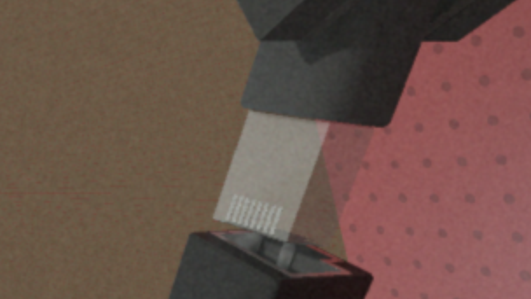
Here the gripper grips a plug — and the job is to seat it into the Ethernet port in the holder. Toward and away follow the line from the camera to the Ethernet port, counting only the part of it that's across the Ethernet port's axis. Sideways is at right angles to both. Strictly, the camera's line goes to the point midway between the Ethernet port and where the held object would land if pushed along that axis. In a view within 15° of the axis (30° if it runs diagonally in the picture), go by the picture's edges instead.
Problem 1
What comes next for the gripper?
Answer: Swing the plug's rear end 10° nearer to the camera, pivoting on its tip. Shift the plug 1.7 mm to the right and 1.4 mm nearer to the camera. Then guide it straight in.
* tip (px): (268, 232)
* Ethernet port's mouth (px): (277, 252)
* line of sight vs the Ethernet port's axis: 71°
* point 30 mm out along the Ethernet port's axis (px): (371, 9)
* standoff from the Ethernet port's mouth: 1.8 mm
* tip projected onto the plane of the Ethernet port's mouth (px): (263, 245)
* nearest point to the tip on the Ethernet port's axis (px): (282, 239)
